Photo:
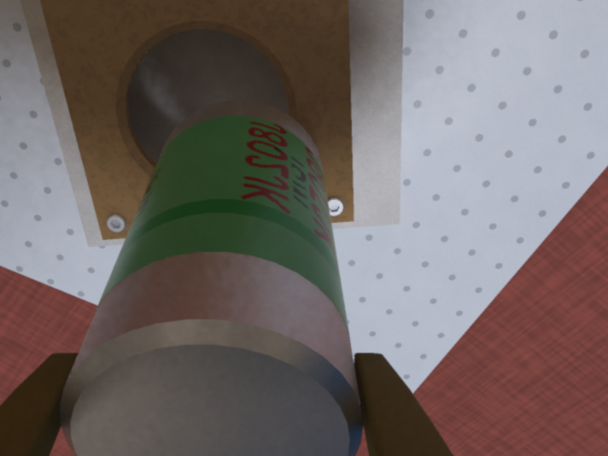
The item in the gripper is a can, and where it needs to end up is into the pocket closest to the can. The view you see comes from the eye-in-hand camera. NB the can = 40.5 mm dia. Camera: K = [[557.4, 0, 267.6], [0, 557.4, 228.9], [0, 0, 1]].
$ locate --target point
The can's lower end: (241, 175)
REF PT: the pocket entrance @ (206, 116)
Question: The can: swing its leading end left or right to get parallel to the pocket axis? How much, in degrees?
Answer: Right, 2°
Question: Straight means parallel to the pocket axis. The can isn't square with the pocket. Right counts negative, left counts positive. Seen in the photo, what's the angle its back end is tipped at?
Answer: -2°
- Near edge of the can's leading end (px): (261, 108)
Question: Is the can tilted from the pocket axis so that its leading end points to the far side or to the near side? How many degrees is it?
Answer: Near side, 5°
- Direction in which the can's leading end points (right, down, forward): [0.01, -0.53, 0.84]
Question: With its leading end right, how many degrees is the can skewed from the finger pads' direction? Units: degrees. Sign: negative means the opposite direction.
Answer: +1
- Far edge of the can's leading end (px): (223, 233)
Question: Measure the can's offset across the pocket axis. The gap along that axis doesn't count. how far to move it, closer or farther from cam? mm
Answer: closer, 9.1 mm
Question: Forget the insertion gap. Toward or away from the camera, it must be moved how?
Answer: Toward the camera
